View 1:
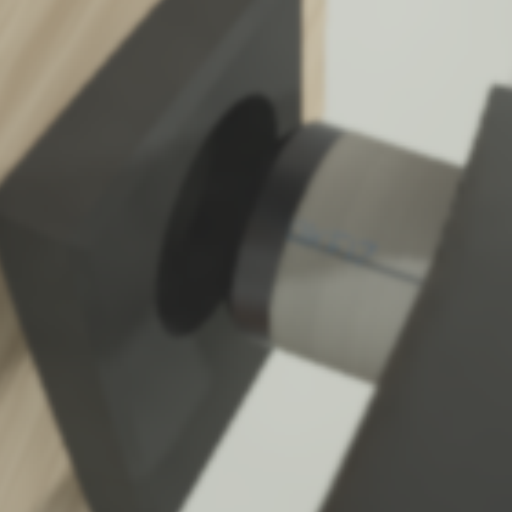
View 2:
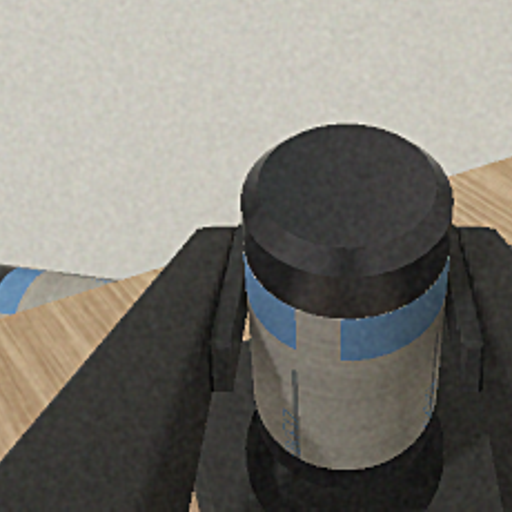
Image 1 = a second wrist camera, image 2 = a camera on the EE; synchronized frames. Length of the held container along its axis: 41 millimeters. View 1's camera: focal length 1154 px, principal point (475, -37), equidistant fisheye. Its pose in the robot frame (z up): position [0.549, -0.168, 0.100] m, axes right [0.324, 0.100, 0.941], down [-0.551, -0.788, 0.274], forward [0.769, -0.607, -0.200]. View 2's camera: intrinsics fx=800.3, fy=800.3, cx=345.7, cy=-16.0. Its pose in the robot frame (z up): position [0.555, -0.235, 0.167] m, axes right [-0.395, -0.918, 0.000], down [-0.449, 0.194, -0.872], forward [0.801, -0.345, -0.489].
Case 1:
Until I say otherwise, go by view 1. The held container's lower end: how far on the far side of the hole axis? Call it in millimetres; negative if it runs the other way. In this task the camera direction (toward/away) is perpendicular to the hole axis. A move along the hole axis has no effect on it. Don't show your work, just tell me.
2

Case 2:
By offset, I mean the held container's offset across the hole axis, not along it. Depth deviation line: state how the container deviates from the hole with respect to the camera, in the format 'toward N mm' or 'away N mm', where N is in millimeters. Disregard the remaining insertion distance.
away 2 mm
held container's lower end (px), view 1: (266, 222)
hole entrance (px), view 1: (221, 216)
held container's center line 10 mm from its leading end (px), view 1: (354, 254)
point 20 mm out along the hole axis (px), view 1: (400, 282)
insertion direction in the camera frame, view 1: [-0.94, -0.27, 0.20]
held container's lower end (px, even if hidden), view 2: (345, 407)
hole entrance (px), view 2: (345, 441)
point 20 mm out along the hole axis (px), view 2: (344, 346)
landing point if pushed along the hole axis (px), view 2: (345, 425)
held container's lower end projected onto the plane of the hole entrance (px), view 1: (230, 208)
